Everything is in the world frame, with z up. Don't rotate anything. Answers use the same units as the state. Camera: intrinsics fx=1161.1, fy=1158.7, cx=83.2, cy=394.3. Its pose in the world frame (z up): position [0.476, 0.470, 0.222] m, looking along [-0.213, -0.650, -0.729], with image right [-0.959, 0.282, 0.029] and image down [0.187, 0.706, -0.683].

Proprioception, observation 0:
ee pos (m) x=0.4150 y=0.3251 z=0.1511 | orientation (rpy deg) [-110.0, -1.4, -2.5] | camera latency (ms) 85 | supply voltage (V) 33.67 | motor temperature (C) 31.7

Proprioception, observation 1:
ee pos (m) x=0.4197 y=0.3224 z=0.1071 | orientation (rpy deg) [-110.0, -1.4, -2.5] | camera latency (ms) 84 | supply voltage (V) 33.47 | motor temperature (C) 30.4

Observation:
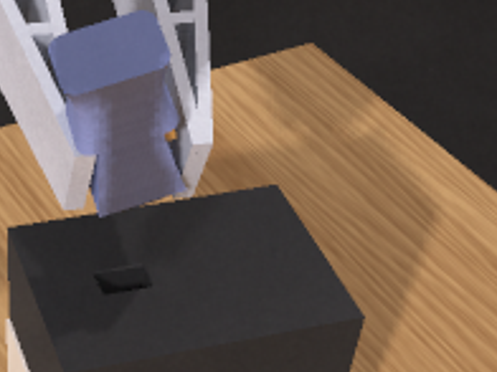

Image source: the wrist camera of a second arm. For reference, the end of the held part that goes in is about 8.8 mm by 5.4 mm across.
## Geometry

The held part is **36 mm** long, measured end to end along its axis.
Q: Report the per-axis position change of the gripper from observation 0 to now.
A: x=0.0047 y=-0.0027 z=-0.0440
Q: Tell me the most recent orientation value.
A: [-110.0, -1.4, -2.5]
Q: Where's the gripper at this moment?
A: x=0.4197 y=0.3224 z=0.1071
